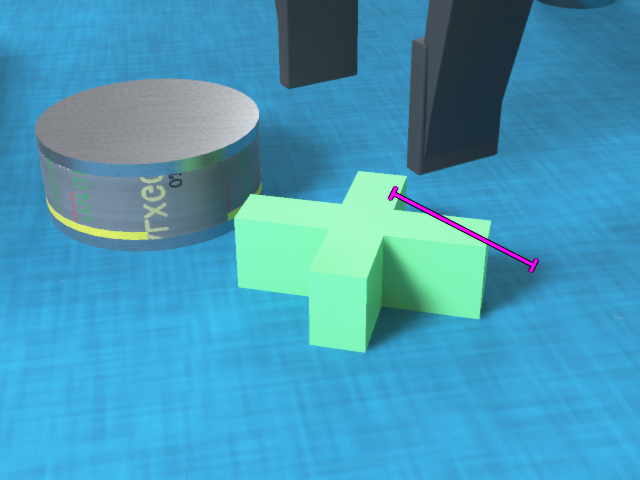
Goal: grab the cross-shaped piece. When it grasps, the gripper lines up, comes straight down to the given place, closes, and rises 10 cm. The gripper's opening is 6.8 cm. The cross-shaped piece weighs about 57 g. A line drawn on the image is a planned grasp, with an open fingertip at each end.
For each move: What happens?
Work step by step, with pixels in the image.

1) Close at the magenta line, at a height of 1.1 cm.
Open fingertips: [393, 193] and [533, 265]
Way in: clear.
The fingers overlap it by 1.5 cm from their tips.
They meet a corner or a slope.
That's too steep for friction to hold.
Answer: It slips out as the fingers close.
